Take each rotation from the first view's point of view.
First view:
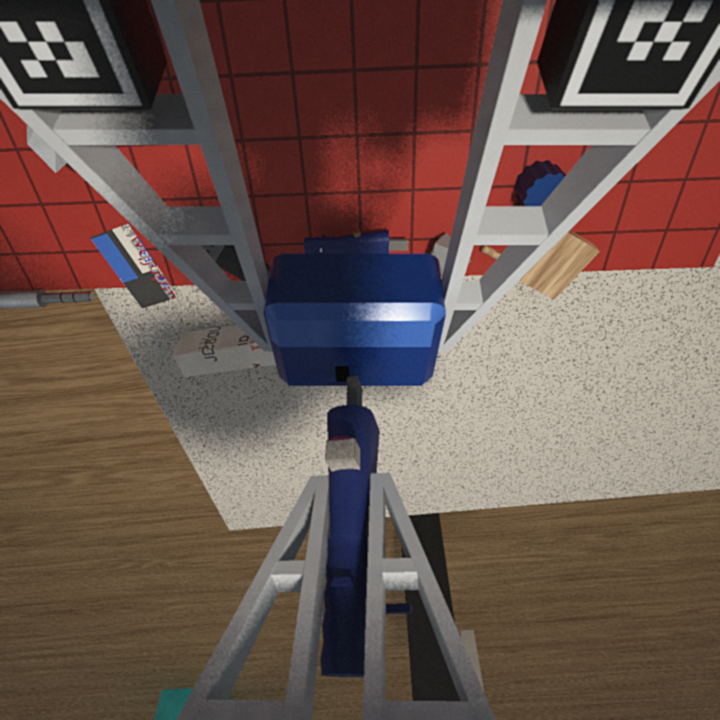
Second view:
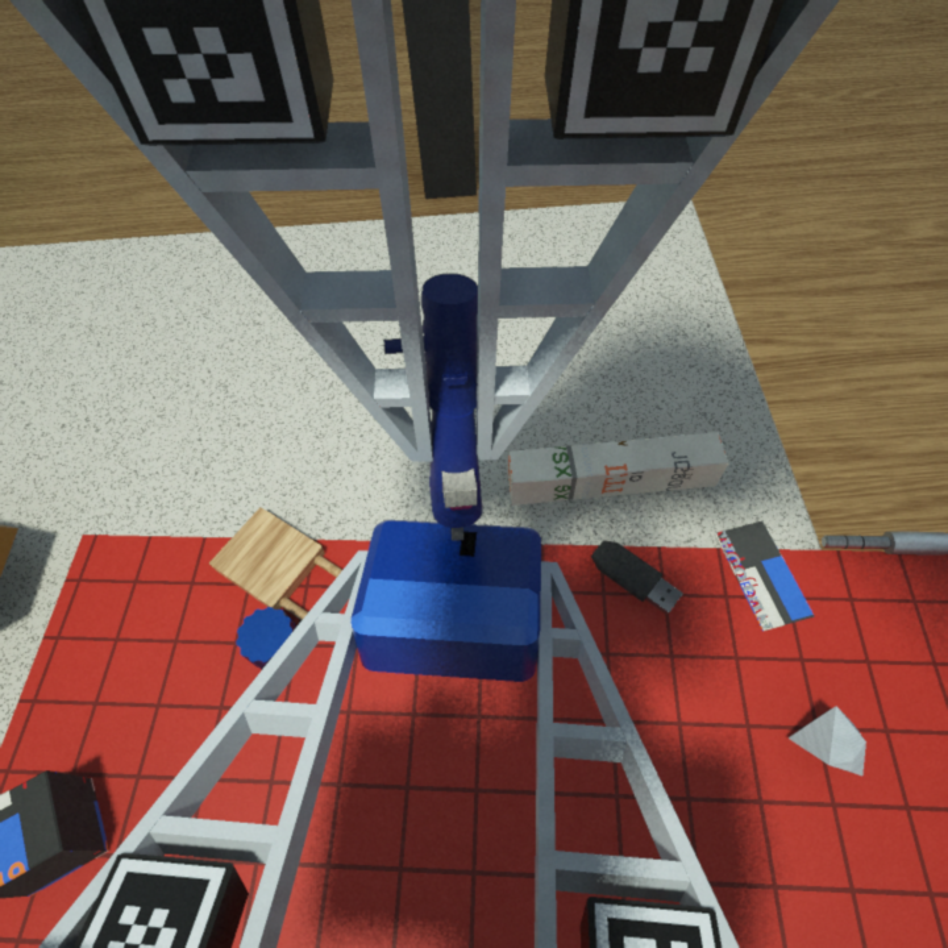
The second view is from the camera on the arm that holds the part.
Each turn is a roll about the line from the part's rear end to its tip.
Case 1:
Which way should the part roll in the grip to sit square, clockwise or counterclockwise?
clockwise
